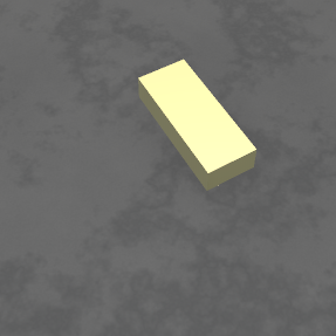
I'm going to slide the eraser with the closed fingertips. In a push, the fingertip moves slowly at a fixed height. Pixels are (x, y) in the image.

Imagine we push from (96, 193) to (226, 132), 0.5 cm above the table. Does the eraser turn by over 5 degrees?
Yes
